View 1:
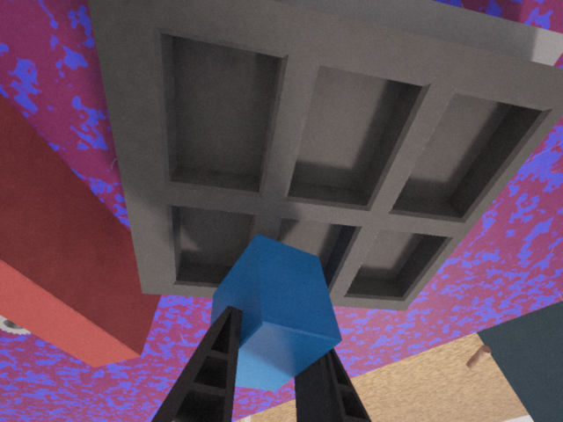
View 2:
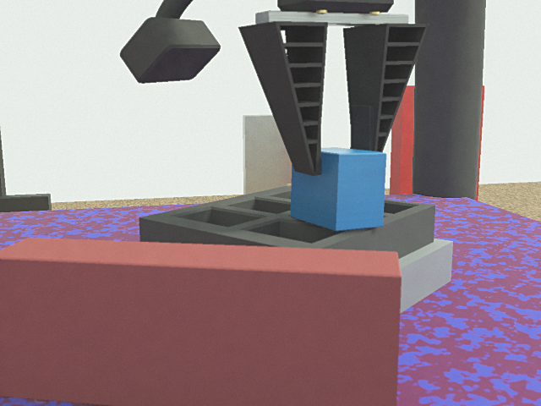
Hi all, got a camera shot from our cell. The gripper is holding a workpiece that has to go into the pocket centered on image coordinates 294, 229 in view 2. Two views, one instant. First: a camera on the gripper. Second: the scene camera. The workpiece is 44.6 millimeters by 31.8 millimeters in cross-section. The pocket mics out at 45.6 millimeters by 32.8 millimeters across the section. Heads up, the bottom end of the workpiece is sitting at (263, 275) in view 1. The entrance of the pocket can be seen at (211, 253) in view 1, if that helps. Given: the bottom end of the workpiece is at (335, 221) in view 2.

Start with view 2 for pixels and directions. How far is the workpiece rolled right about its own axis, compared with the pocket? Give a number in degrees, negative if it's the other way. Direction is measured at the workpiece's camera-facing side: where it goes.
-21
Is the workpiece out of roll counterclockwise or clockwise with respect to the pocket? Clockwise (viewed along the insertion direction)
clockwise
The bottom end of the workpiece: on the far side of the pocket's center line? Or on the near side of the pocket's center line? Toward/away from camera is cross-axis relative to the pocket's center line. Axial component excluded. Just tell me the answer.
far side
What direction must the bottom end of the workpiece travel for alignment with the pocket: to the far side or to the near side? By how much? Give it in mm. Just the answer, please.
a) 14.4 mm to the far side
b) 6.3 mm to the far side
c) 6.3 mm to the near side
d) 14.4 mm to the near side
d
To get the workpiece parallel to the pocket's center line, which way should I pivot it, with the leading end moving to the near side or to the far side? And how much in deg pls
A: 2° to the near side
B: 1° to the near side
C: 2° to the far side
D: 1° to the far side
C
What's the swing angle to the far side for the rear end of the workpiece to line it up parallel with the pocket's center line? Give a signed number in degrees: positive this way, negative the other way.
-2
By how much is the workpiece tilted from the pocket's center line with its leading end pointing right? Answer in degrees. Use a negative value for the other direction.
-2
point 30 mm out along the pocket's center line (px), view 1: (200, 313)
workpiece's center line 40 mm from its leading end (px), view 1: (270, 361)
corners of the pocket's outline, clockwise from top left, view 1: (170, 207), (255, 217), (243, 287), (175, 282)
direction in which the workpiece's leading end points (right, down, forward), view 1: [-0.10, -0.63, 0.77]
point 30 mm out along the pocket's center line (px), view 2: (294, 175)
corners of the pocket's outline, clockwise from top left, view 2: (242, 229), (279, 218), (345, 230), (311, 242)
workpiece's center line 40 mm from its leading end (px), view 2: (338, 151)
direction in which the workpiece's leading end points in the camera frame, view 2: [-0.03, 0.99, 0.15]
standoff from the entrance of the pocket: 1.2 mm
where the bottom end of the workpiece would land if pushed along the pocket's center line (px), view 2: (335, 224)
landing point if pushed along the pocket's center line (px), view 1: (263, 273)
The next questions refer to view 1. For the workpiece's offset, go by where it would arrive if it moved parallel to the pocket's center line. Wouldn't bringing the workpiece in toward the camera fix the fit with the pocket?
Yes
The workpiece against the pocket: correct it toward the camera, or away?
toward the camera
